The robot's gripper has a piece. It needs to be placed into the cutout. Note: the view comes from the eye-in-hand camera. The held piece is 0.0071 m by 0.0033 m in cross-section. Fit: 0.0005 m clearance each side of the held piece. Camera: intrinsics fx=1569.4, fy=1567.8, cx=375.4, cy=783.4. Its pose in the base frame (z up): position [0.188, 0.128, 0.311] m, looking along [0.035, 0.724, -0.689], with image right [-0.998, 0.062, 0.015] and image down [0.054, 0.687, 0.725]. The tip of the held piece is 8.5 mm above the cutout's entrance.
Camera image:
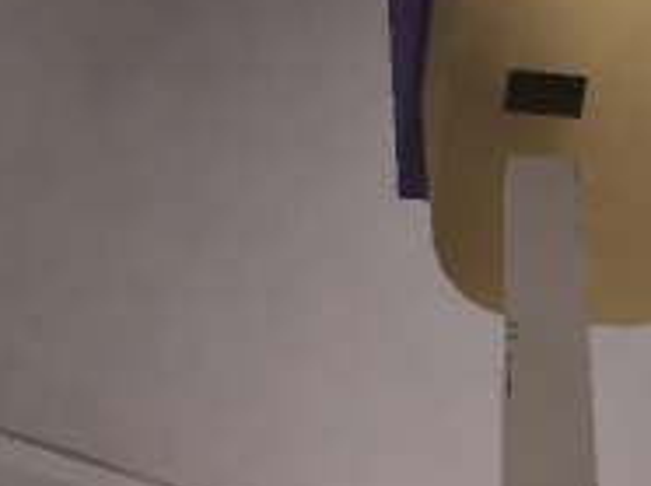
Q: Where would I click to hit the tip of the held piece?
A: [542, 172]
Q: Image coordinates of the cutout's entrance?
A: [545, 94]
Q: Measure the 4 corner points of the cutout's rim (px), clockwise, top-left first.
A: [509, 69], [588, 76], [580, 118], [502, 111]
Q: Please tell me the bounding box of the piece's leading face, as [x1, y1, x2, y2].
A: [504, 153, 580, 191]
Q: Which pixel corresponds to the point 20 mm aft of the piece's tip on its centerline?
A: [544, 281]
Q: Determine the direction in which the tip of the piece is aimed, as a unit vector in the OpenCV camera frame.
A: [0.06, -0.76, 0.65]
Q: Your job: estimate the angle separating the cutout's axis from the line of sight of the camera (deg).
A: 24
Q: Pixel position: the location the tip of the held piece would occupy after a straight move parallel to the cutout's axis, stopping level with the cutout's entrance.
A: [535, 135]
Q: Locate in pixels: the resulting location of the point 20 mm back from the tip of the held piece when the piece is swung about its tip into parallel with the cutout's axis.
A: [561, 272]
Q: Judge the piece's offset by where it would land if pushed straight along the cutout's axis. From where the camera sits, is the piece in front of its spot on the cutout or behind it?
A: behind
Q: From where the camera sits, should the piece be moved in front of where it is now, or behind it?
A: in front
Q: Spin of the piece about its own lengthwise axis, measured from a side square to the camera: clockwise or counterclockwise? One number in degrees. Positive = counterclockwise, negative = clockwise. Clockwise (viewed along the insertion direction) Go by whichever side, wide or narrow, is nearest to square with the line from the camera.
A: -10
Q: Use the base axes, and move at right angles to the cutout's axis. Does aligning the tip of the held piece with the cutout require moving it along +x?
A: no
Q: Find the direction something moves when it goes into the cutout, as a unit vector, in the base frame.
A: [0.00, 0.00, -1.00]
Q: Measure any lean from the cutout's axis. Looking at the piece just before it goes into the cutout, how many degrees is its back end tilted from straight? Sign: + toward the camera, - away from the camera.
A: -2°
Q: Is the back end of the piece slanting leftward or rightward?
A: It slants leftward.
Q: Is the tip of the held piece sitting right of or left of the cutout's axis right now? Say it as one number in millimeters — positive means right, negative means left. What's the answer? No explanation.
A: -1.8
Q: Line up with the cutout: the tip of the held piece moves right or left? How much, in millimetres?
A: 1.8 mm right
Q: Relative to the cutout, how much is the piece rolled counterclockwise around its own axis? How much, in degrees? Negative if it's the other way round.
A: +1
